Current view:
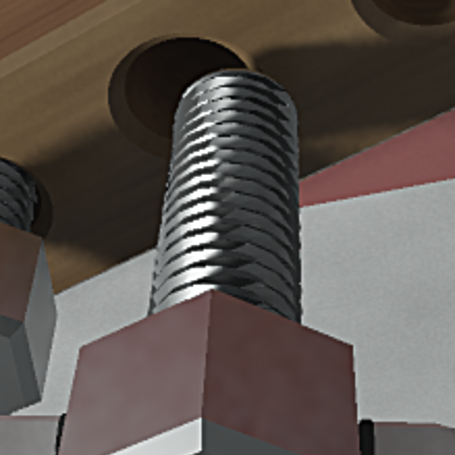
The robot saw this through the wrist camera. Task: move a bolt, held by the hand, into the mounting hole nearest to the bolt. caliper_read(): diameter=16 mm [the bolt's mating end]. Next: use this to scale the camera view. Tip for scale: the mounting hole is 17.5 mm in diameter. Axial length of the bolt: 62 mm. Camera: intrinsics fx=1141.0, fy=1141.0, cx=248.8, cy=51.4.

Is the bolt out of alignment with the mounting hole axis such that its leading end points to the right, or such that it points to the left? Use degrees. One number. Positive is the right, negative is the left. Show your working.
Leading end at [237, 116]
50 mm back along its center line: [217, 435]
If it were straight, that would be at [229, 450]
The difference has a component of 13.2 px to the left
At about 10.87 px/mm, that's 13.2 / 10.87 = 1.2 mm
Its back end leans asin(1.2 / 50) = 1° that way, so its leading end points to the right
Final answer: +1
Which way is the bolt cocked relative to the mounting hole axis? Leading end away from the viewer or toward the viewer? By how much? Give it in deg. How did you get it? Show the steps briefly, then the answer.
Leading end at [237, 116]
50 mm back along its center line: [217, 435]
If it were straight, that would be at [229, 450]
The difference has a component of 14.2 px toward the viewer
At about 6.8 px/mm, that's 14.2 / 6.8 = 2.1 mm
Its back end leans asin(2.1 / 50) = 2° that way, so its leading end points away from the viewer
Final answer: away, 2°
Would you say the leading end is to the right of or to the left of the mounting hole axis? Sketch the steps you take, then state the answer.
Leading end at [237, 116], mounting hole at [189, 100]
Gap along the axis ≈ 4.3 mm
Pushed straight in, it lands at [237, 96]
Its miss has a component of 48.5 px to the right
Scale that way ≈ 7.59 px/mm
Offset = 48.5 / 7.59 = 6.4 mm
Final answer: right
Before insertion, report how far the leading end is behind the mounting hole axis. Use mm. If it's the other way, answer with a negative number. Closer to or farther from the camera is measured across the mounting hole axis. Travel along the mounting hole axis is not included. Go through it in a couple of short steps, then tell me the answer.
Leading end at [237, 116], mounting hole at [189, 100]
Gap along the axis ≈ 4.3 mm
Pushed straight in, it lands at [237, 96]
Its miss has a component of 6.4 px toward the viewer
Scale that way ≈ 6.05 px/mm
Offset = 6.4 / 6.05 = 1.1 mm
Final answer: -1.1
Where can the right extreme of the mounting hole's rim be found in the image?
[255, 103]
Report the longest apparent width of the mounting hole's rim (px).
132 px
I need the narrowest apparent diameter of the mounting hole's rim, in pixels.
105 px
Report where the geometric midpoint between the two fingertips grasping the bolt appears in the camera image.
[217, 431]
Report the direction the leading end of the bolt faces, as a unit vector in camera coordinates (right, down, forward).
[0.03, -0.54, 0.84]
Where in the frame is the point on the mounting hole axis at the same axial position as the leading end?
[187, 120]
